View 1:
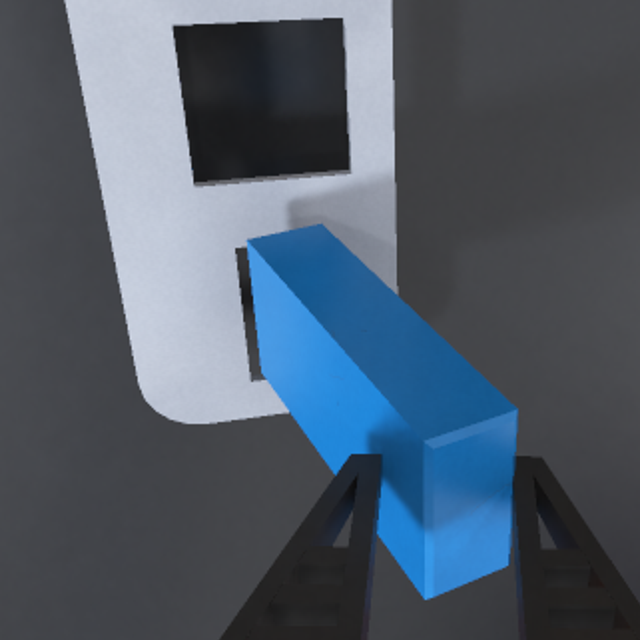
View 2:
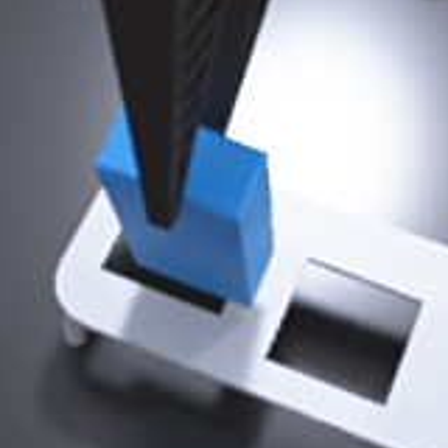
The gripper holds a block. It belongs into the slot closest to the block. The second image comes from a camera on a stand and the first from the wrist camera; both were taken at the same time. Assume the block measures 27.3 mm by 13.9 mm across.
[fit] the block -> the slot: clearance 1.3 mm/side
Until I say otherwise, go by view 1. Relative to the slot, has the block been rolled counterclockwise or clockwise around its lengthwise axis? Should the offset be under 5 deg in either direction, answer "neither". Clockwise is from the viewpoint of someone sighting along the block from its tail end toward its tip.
neither
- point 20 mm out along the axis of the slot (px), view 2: (174, 217)
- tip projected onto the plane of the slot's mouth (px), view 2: (205, 276)
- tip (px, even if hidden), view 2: (205, 258)
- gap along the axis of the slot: 8.0 mm
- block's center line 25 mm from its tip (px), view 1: (345, 362)

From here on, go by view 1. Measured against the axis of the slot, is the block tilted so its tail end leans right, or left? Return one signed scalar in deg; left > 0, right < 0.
-15

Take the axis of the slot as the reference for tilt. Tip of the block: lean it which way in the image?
Right
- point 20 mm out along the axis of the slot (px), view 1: (298, 369)
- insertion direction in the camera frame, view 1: [-0.26, -0.52, 0.82]
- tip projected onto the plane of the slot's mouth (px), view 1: (284, 277)
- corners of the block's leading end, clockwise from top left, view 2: (164, 214), (269, 254), (249, 304), (142, 262)
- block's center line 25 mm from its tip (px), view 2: (198, 226)
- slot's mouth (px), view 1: (286, 312)
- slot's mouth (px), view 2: (173, 263)
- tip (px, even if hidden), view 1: (288, 297)
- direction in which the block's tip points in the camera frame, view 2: [0.09, 0.33, 0.94]

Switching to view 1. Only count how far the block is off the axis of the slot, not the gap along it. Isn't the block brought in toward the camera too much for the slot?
Yes

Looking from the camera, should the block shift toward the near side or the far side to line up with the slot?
Far side
